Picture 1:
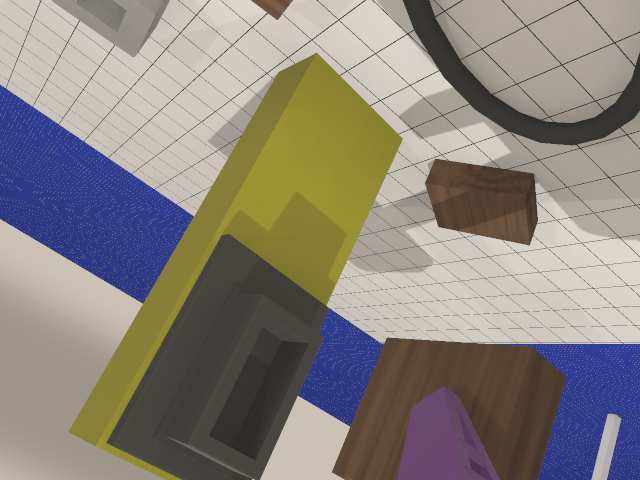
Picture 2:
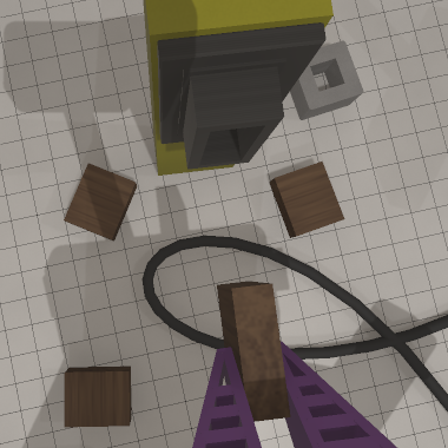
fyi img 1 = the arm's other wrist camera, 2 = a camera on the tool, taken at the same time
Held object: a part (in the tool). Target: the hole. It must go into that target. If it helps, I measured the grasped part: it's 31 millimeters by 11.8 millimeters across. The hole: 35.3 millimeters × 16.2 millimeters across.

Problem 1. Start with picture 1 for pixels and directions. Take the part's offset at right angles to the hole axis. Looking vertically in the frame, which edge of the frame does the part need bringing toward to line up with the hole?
The top edge
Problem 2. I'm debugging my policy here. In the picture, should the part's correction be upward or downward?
Upward
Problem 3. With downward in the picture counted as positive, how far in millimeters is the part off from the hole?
+1.1 mm
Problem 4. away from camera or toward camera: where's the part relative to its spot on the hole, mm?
away from camera, 1.3 mm
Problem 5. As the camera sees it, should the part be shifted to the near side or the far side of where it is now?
the near side
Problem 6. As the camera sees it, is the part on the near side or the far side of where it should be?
the far side
